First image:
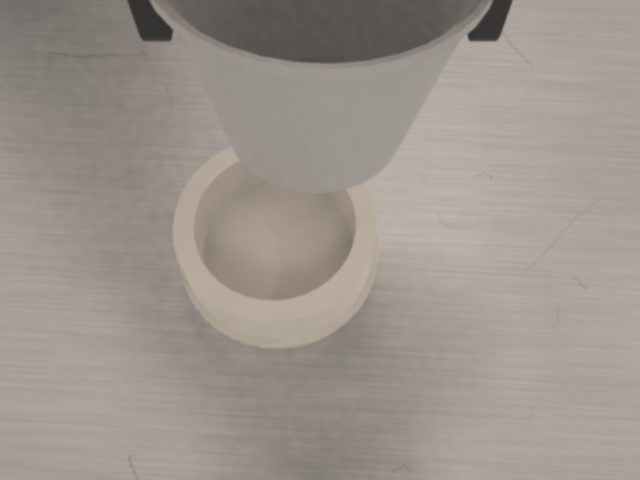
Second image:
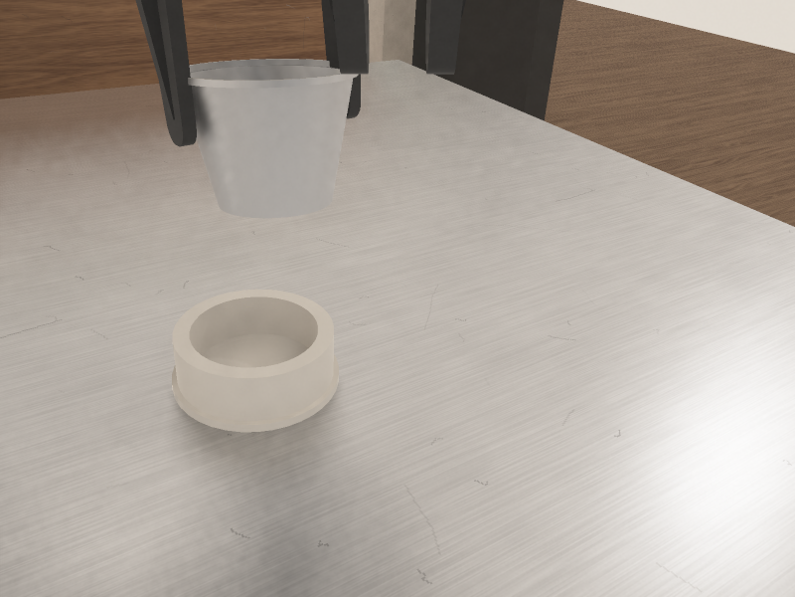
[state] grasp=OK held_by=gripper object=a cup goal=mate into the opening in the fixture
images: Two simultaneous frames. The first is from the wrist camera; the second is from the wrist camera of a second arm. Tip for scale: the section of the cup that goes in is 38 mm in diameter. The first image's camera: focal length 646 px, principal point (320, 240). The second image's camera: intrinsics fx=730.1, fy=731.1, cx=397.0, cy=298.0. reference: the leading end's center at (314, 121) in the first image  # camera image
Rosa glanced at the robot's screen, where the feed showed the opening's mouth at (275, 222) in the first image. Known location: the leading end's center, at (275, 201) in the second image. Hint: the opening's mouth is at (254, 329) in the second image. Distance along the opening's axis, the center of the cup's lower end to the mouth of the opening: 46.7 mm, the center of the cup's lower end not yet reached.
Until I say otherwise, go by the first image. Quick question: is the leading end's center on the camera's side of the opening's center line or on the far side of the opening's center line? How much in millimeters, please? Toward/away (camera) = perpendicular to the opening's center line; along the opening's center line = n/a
far side, 1.4 mm
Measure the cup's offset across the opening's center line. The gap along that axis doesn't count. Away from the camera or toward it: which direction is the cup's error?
Away from the camera.
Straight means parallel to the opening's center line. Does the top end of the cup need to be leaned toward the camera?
Yes
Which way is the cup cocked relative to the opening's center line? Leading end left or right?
left
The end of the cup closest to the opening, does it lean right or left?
It leans left.
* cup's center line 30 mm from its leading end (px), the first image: (318, 6)
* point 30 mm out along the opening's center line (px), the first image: (266, 169)
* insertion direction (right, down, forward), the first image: [0.00, 0.40, 0.92]
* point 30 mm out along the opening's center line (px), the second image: (250, 255)
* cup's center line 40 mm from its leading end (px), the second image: (266, 78)
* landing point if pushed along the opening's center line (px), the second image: (279, 317)
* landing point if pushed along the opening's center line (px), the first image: (316, 215)
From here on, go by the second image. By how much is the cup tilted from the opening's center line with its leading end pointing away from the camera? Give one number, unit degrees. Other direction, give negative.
-7.8
